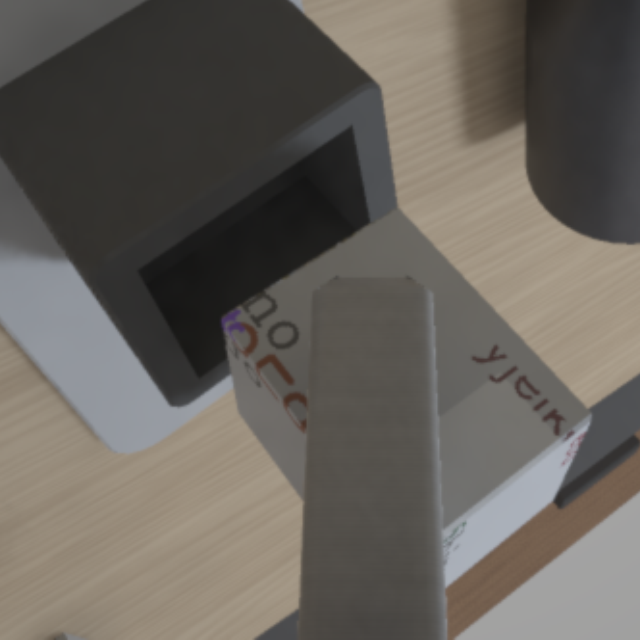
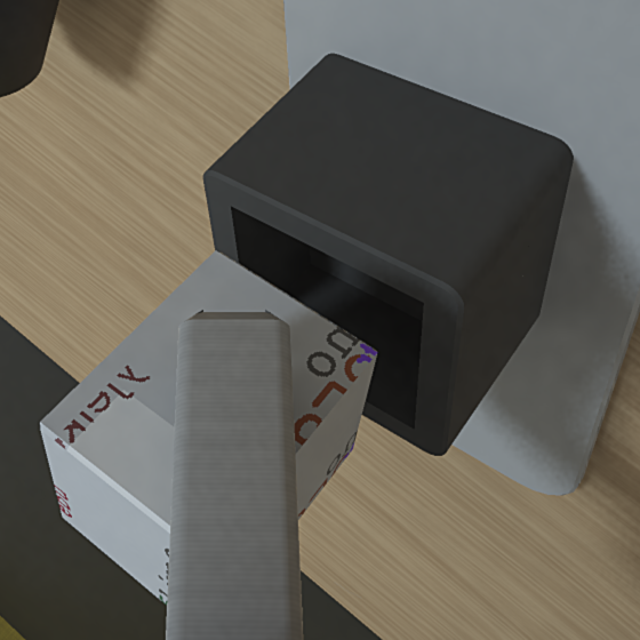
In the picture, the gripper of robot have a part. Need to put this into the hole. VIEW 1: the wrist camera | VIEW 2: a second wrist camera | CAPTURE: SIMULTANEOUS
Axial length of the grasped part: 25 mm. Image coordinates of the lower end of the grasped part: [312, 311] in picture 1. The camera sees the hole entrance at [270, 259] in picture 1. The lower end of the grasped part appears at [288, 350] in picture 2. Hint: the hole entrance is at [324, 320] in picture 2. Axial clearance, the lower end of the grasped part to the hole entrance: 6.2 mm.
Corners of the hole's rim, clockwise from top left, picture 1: [136, 270], [352, 124], [375, 251], [198, 379]
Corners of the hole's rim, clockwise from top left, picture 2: [230, 205], [423, 302], [414, 429], [248, 333]
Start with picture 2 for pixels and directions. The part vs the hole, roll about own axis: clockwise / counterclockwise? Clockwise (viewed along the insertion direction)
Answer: Clockwise
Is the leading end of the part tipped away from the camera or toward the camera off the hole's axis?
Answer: Away
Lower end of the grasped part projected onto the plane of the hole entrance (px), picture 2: [322, 310]
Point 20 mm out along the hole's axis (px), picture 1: [401, 414]
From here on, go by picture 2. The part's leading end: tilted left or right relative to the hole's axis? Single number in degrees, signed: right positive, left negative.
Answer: 1
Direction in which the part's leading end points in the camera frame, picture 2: [0.63, -0.58, 0.52]
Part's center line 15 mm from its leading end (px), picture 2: [196, 455]
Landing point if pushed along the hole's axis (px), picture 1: [275, 267]
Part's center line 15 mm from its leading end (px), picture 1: [413, 433]
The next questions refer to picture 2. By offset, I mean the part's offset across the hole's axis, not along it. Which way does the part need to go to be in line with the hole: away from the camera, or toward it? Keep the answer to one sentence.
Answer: It needs to go away from the camera.
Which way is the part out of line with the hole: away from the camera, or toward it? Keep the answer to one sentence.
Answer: It is out of line toward the camera.
